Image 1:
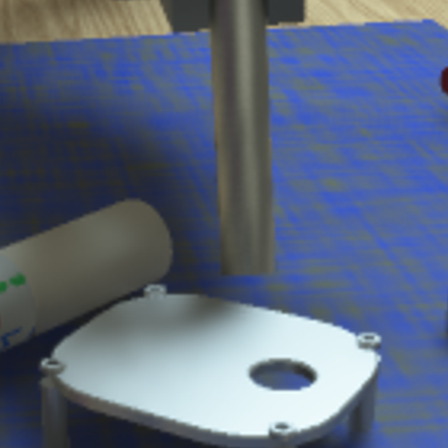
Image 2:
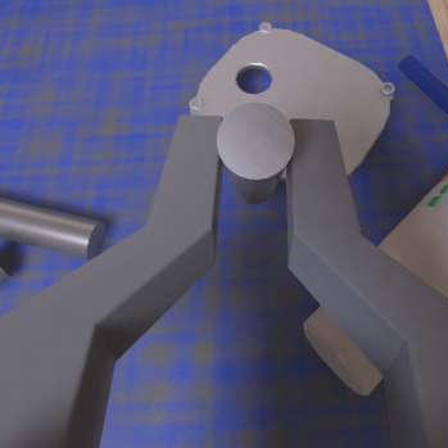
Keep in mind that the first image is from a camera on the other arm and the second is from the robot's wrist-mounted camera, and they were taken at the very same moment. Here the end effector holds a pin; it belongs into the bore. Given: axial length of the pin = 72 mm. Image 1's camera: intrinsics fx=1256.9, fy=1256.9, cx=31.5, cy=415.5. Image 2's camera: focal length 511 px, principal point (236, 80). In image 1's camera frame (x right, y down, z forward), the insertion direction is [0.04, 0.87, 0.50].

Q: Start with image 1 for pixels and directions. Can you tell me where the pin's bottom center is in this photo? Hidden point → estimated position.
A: (248, 272)

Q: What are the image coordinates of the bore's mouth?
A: (282, 374)

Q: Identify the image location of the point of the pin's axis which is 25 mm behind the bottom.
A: (243, 153)

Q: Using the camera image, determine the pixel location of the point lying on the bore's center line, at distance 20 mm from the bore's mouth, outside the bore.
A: (288, 276)

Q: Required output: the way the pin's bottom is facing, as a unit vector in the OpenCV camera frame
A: [0.08, 0.98, 0.18]

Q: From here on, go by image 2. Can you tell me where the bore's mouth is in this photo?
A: (254, 78)

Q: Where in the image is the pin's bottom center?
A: (254, 183)

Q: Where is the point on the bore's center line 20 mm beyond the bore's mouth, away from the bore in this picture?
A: (252, 39)

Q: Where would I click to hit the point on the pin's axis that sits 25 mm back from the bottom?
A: (254, 173)

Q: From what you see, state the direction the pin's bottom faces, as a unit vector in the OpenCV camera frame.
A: [0.03, 0.28, 0.96]

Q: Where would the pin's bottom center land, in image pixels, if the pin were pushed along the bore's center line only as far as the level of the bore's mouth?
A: (254, 188)

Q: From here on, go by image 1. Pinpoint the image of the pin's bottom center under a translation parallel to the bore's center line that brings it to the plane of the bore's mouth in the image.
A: (248, 288)

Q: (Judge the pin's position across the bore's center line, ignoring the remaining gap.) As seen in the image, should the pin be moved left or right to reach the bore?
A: Right

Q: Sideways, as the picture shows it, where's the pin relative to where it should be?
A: Too far left

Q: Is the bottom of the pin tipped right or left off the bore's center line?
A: right

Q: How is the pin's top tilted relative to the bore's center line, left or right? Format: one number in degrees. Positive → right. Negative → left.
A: -5.5

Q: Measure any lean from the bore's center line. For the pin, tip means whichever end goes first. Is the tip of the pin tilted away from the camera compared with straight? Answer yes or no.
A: no

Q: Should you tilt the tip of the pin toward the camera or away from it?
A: away

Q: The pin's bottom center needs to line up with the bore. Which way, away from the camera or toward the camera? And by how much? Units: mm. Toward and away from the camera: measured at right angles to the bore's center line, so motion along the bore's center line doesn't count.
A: toward, 39 mm

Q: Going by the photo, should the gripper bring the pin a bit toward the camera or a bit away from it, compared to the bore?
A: A bit toward the camera, 39 mm.
